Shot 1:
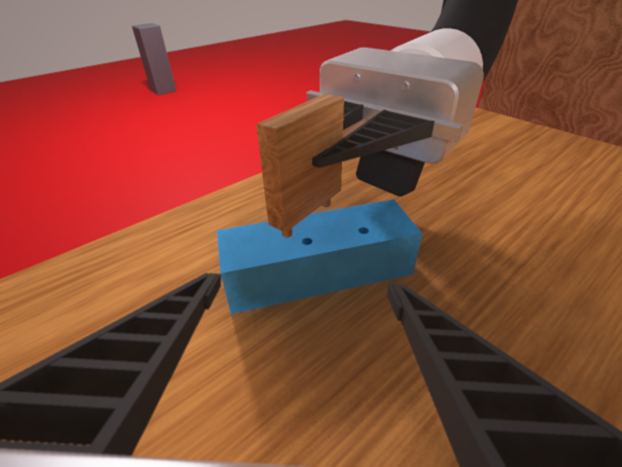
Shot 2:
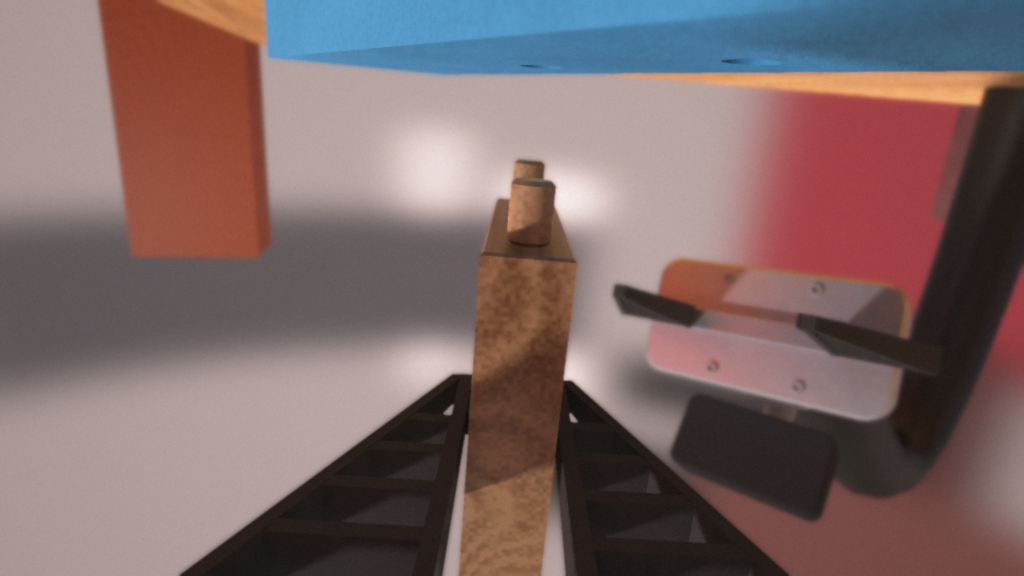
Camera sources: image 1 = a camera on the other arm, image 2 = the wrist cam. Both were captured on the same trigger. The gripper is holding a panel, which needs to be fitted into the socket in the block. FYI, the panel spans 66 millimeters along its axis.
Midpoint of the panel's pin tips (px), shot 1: (307, 219)
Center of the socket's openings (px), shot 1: (335, 235)
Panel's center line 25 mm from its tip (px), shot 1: (306, 182)
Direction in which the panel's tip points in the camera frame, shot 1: [0.04, 0.80, 0.60]
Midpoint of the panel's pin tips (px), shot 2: (531, 168)
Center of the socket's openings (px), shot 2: (628, 64)
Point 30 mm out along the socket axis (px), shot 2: (604, 277)
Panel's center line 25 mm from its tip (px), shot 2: (518, 312)
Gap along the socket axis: 15.8 mm
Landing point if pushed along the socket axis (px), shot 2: (539, 65)
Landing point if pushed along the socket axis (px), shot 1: (308, 239)

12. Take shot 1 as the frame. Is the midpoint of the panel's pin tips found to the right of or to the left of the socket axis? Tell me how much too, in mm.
Left, 17.1 mm

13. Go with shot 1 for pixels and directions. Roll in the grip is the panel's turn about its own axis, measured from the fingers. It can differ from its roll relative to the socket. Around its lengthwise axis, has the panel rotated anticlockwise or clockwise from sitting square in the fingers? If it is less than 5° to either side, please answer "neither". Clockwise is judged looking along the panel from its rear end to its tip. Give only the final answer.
neither

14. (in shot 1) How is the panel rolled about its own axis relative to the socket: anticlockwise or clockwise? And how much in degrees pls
Anticlockwise, 37°

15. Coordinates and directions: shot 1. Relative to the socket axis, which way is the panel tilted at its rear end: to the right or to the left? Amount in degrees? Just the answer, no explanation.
0°

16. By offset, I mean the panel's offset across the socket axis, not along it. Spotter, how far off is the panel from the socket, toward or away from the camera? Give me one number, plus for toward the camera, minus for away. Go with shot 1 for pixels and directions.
+3.5 mm

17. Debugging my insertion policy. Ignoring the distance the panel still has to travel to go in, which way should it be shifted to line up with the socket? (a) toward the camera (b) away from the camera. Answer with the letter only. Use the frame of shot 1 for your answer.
b

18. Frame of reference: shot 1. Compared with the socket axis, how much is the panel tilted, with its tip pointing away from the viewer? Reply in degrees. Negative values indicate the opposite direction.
-1

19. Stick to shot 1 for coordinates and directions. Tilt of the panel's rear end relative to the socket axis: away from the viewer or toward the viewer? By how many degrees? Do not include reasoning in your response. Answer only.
Away, 1°
